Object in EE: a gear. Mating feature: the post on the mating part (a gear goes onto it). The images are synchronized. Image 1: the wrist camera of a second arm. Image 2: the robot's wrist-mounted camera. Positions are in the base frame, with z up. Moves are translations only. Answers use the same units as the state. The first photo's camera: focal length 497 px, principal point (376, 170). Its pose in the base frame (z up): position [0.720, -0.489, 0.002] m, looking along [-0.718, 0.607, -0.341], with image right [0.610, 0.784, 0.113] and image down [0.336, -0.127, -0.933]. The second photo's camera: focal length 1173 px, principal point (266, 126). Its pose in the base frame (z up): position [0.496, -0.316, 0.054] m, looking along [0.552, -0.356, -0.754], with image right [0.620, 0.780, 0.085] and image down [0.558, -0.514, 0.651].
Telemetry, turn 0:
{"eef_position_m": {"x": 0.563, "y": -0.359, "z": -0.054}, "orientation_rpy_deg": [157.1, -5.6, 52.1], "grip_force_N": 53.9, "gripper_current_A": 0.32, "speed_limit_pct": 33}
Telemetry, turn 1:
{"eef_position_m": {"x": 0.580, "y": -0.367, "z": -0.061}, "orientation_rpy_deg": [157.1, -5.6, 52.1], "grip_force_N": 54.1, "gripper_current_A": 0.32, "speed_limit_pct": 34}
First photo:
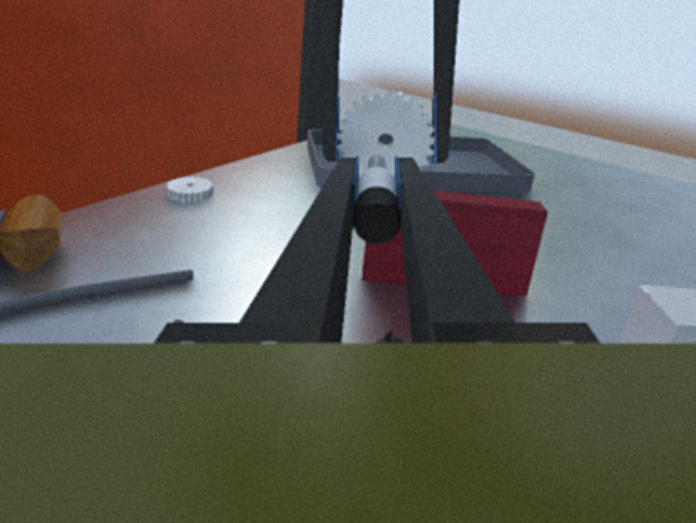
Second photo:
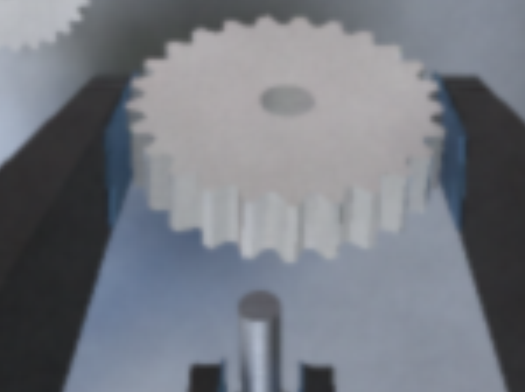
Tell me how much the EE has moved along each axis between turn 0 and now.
{"x": 0.017, "y": -0.008, "z": -0.007}
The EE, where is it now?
{"x": 0.580, "y": -0.367, "z": -0.061}
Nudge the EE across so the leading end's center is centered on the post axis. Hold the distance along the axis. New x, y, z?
{"x": 0.578, "y": -0.370, "z": -0.062}
